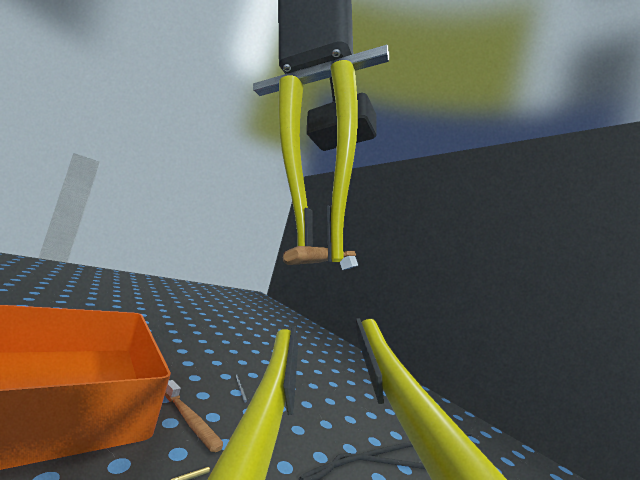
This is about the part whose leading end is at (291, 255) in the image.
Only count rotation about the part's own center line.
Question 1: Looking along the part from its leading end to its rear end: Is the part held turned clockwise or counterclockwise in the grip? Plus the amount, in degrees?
18° counterclockwise
